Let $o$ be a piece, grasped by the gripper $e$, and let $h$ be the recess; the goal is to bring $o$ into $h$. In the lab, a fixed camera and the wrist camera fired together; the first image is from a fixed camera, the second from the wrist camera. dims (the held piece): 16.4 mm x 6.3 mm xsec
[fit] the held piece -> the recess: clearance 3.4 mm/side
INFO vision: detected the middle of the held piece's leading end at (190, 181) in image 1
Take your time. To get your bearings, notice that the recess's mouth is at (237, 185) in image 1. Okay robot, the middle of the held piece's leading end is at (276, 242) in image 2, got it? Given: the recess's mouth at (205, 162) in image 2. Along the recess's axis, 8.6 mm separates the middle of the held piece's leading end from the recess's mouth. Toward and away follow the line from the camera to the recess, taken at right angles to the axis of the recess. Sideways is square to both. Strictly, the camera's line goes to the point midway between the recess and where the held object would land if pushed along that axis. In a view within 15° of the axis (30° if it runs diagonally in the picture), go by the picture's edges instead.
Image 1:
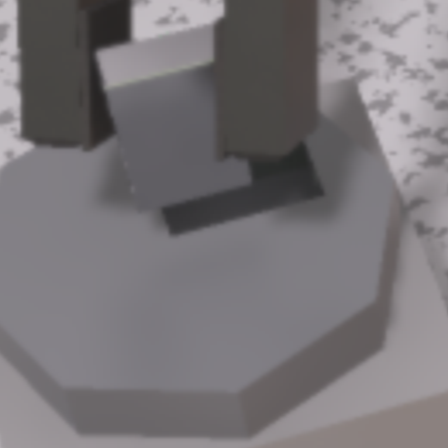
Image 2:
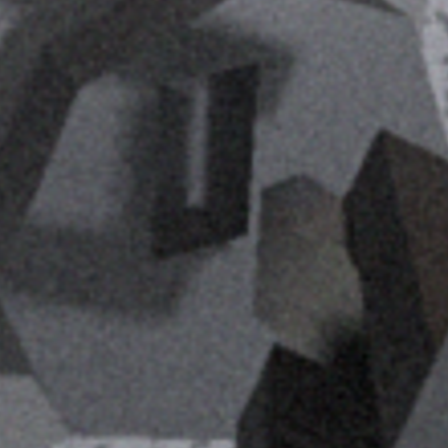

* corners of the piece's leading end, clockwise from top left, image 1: (128, 179), (240, 149), (252, 184), (138, 214)
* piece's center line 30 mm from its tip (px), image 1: (160, 55)
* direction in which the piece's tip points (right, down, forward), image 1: [-0.06, 0.47, 0.88]
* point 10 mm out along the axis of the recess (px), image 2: (247, 207)
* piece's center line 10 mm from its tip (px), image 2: (335, 287)
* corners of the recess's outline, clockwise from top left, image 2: (159, 84), (259, 62), (247, 235), (150, 263)
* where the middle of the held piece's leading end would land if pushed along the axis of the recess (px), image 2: (240, 203)
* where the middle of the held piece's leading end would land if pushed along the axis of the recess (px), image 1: (200, 222)

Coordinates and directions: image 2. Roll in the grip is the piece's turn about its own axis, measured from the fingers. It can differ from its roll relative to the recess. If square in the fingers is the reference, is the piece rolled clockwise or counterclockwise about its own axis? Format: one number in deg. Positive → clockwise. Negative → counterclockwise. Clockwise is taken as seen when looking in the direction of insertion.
-25

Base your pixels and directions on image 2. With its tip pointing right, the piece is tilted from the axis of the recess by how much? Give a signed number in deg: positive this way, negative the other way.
-8

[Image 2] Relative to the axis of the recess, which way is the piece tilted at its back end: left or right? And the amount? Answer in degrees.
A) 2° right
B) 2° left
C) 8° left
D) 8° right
D

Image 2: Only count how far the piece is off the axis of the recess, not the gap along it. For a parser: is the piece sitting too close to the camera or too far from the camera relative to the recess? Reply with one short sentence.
It is too far from the camera.

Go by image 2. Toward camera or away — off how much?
8.5 mm away from the camera.

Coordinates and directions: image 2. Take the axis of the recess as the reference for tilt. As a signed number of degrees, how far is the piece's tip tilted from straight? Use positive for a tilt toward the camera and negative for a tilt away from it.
+6°

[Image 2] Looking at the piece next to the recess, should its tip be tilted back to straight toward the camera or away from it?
Its tip should be tilted back away from the camera.
